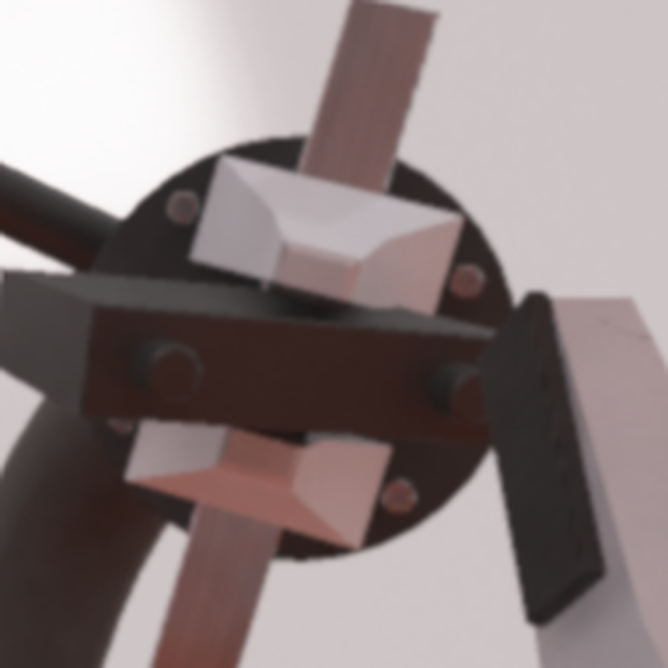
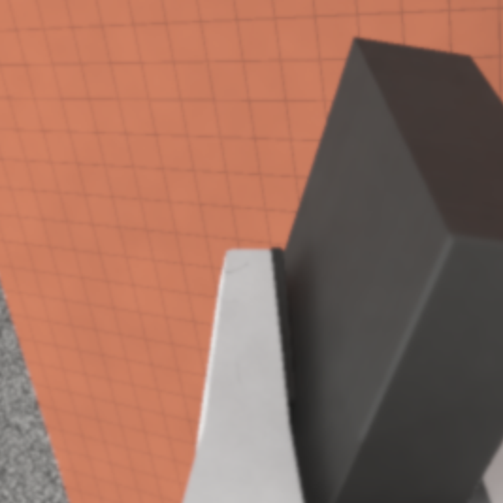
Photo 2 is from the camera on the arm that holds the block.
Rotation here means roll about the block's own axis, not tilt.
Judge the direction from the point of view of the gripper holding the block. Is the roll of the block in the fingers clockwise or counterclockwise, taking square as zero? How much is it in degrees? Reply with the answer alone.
Clockwise, 9°
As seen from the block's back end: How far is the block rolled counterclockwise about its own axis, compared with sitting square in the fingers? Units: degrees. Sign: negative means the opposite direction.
-9
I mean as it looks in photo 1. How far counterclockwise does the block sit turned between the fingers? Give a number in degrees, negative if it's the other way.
9
